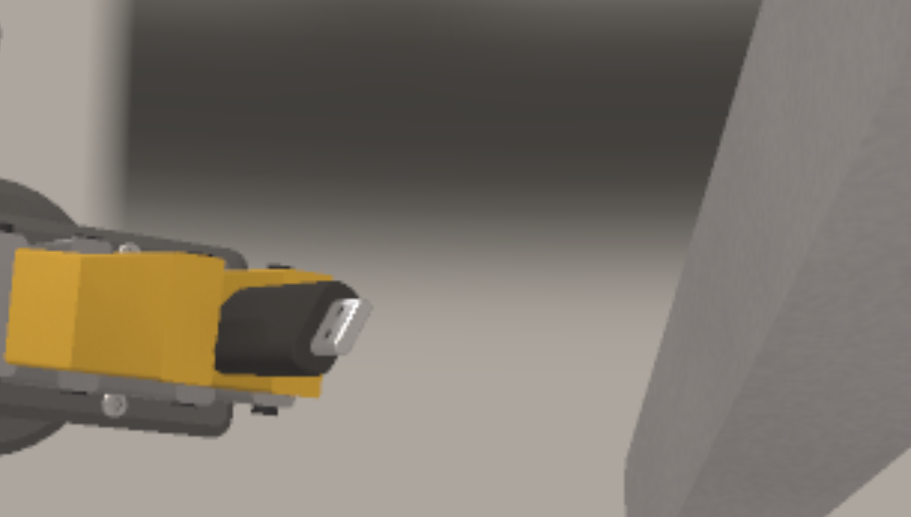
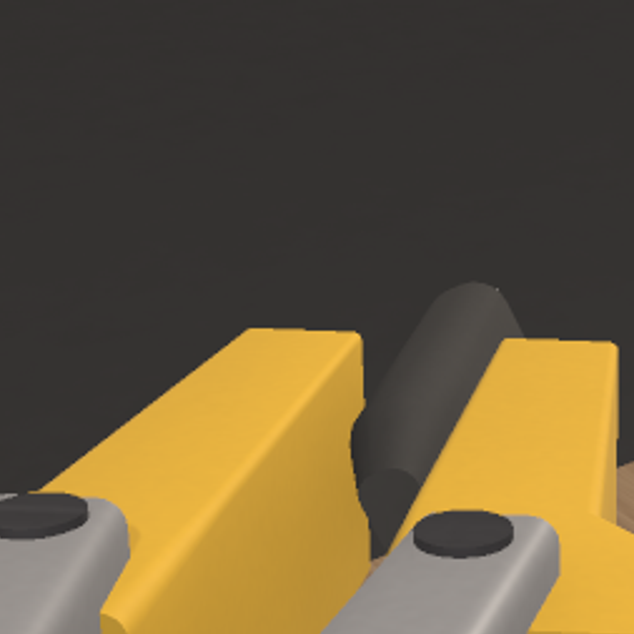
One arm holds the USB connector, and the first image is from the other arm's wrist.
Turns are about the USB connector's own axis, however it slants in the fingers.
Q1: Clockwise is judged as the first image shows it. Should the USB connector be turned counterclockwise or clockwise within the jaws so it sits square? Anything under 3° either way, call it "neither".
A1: counterclockwise
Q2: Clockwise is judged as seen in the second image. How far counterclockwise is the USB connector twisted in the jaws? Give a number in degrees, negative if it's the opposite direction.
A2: 26
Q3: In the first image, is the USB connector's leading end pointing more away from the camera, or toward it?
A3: toward
